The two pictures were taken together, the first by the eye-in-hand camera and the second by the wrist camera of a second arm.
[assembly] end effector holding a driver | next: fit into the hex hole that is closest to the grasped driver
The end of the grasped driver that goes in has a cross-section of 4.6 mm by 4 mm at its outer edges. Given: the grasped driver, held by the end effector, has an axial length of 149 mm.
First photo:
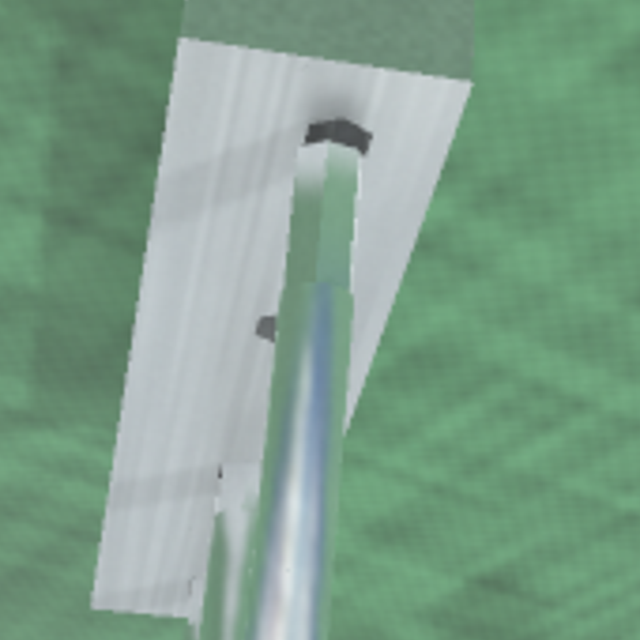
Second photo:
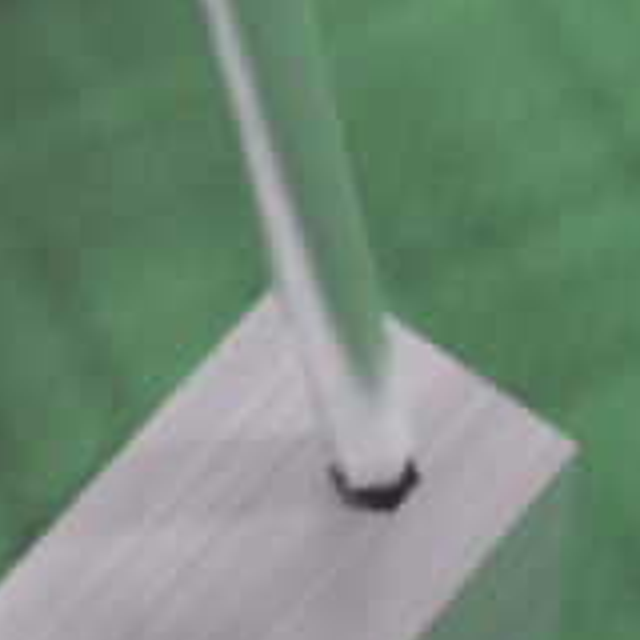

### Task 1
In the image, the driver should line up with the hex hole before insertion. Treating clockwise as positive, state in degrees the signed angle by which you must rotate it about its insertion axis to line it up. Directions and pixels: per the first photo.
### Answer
+11°
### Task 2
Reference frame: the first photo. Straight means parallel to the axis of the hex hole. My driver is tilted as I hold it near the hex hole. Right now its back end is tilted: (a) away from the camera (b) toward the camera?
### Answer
a
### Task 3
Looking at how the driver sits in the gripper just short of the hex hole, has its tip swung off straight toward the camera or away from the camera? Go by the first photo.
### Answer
Its tip has swung 10° toward the camera.
